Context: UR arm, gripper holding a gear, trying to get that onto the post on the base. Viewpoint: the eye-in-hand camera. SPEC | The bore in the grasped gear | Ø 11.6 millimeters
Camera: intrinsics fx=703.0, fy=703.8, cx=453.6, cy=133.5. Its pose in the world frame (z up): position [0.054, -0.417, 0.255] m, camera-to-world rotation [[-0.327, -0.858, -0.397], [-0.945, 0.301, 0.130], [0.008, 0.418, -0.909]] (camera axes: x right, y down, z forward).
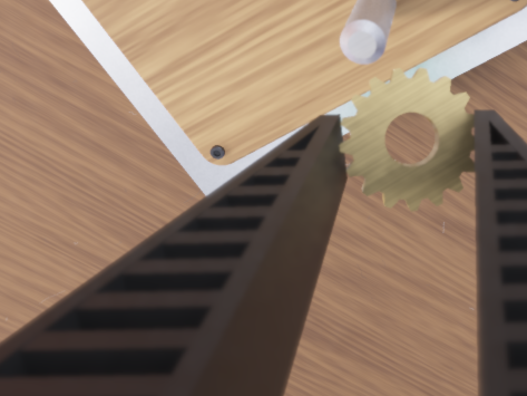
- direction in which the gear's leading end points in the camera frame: [-0.15, -0.04, 0.99]
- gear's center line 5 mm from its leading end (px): [411, 138]
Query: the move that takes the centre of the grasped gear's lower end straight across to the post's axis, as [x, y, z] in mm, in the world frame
[20.8, 3.9, 0.0]
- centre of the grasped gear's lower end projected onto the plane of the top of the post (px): [411, 120]
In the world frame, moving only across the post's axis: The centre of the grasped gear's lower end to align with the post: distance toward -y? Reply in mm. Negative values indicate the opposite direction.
-3.9
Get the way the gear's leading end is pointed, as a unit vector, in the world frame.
[-0.31, 0.25, -0.92]
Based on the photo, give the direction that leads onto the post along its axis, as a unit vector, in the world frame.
[0.00, 0.00, -1.00]
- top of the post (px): [361, 45]
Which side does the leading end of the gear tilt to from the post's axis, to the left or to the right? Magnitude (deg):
3° left
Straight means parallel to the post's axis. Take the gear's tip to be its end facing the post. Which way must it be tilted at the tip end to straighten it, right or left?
right
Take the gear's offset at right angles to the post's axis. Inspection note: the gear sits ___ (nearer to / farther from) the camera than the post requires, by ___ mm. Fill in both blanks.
Farther from, 15.3 mm
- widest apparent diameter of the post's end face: 29 px
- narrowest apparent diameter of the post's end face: 27 px
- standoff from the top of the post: 9.4 mm
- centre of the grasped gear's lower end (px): [409, 137]
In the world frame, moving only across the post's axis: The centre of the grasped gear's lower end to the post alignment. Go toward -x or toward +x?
+x
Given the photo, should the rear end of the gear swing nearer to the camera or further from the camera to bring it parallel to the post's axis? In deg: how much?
24° further
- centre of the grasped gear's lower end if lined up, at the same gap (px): [357, 58]
